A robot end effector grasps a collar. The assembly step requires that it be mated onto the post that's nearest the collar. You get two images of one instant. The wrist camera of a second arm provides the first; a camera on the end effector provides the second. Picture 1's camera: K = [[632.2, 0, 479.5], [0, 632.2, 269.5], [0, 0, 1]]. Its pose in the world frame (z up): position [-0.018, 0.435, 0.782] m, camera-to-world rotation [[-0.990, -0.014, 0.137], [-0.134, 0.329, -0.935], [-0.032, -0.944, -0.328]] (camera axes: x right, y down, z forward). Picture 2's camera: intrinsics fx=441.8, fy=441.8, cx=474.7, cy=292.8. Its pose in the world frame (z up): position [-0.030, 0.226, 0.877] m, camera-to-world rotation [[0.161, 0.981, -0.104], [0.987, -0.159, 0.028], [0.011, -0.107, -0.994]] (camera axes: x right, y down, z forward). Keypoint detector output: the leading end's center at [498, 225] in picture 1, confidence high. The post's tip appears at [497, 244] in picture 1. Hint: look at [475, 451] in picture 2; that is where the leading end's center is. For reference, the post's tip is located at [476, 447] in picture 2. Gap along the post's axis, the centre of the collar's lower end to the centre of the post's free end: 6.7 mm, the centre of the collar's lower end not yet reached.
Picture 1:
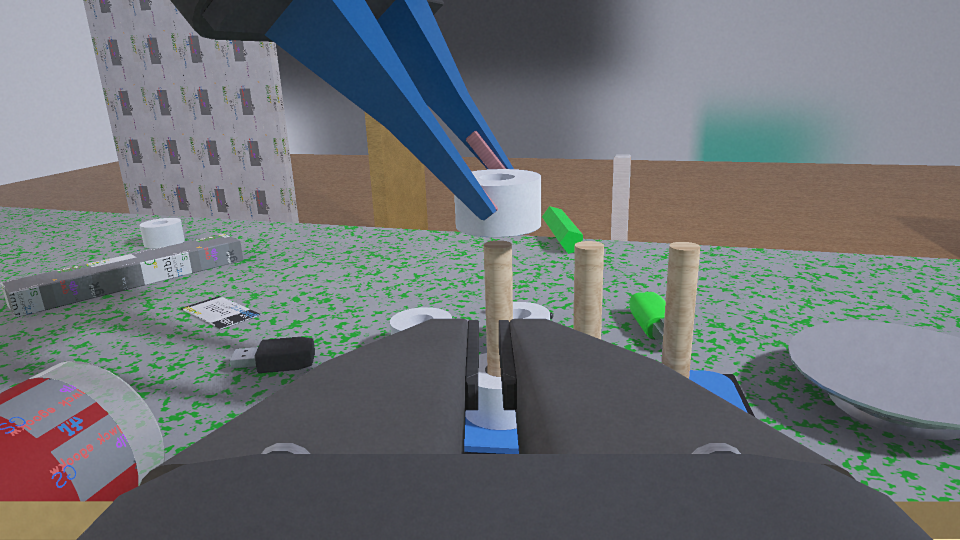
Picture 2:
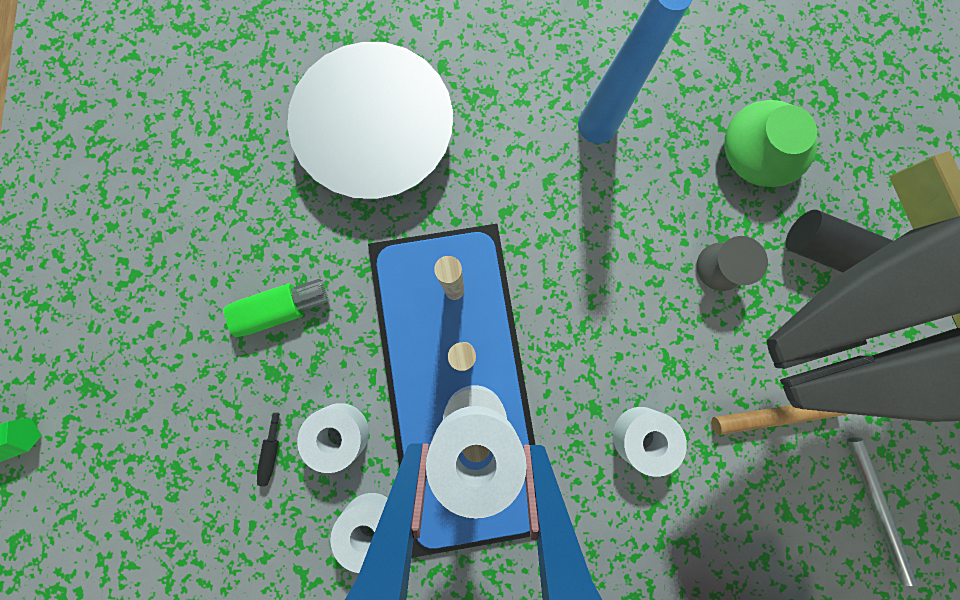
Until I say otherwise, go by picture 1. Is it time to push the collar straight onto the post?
Yes. It's lined up and straight, so guide it straight on.
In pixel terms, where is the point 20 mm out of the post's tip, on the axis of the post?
[496, 188]
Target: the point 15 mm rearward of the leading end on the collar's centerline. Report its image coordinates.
[497, 183]
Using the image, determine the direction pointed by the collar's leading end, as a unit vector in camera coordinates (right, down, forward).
[0.03, 0.94, 0.33]
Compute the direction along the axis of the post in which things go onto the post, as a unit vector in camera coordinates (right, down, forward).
[0.03, 0.94, 0.33]
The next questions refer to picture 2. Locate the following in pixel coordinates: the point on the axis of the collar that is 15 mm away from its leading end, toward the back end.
[476, 463]
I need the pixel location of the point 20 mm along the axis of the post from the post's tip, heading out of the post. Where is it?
[477, 463]
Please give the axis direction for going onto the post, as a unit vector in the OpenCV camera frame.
[-0.01, 0.11, 0.99]
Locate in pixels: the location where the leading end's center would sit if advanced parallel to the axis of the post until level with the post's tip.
[475, 446]
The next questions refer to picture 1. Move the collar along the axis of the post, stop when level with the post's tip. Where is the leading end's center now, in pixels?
[498, 244]
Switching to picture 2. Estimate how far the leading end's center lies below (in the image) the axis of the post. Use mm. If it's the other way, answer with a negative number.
0
